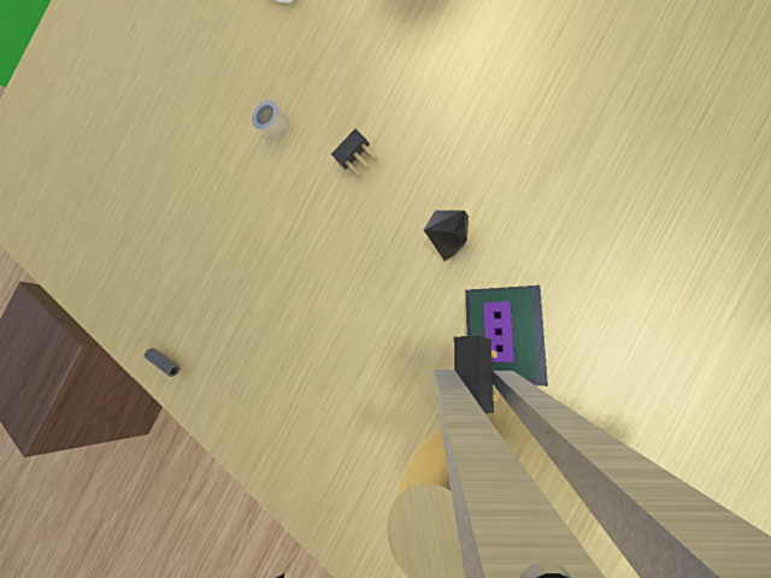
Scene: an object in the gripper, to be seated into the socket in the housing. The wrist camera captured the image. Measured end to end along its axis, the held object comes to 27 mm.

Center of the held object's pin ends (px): (494, 375)
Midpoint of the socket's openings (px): (498, 331)
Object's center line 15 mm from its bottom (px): (479, 374)
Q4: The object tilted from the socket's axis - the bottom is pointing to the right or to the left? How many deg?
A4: 14 degrees right
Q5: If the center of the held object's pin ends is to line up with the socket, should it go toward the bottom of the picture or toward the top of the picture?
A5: Up
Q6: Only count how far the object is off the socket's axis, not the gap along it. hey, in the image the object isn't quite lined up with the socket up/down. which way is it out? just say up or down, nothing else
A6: down
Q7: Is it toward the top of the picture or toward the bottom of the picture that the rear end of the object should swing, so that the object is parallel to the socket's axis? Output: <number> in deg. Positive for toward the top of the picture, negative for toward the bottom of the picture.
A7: -3
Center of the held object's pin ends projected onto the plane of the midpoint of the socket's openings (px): (501, 373)
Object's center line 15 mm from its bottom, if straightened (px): (490, 376)
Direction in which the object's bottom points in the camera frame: [0.58, 0.21, 0.79]
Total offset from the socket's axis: 0.0196 m
